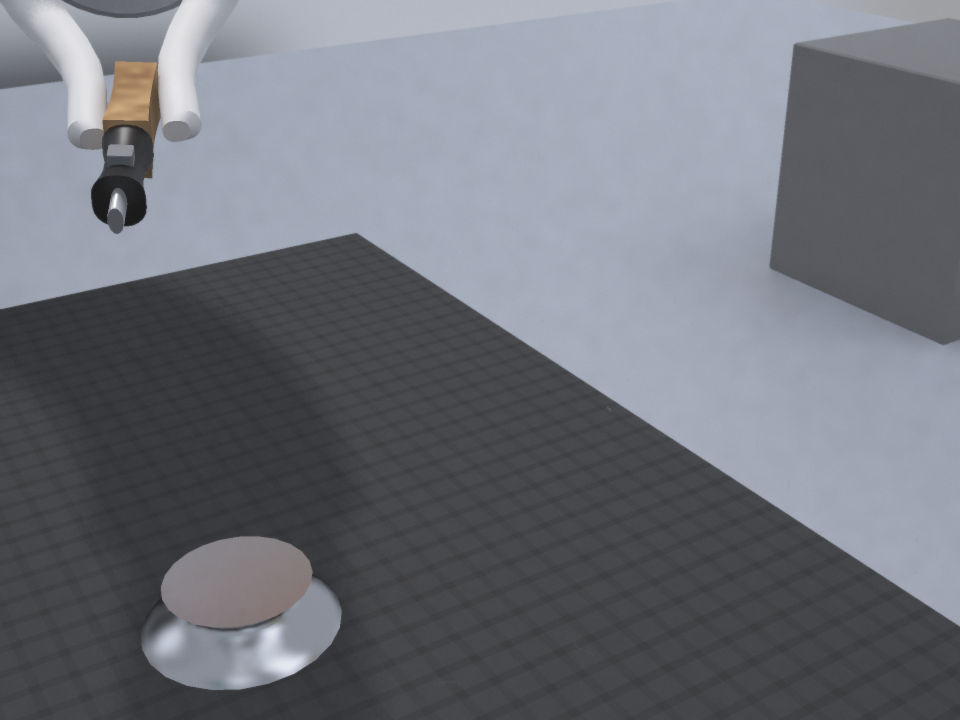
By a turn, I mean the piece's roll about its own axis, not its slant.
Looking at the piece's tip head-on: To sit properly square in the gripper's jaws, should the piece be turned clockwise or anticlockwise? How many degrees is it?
5° anticlockwise

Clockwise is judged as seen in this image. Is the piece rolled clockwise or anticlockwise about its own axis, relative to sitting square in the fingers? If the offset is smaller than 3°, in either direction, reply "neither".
clockwise
